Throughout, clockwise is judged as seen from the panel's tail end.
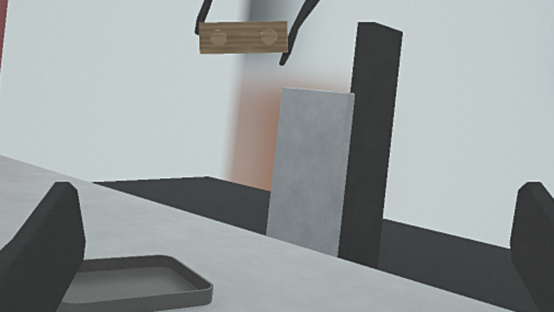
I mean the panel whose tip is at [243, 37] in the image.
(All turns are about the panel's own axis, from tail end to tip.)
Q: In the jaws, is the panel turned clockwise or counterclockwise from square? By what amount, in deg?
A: Clockwise, 21.3°
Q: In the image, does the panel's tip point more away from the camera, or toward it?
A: Toward
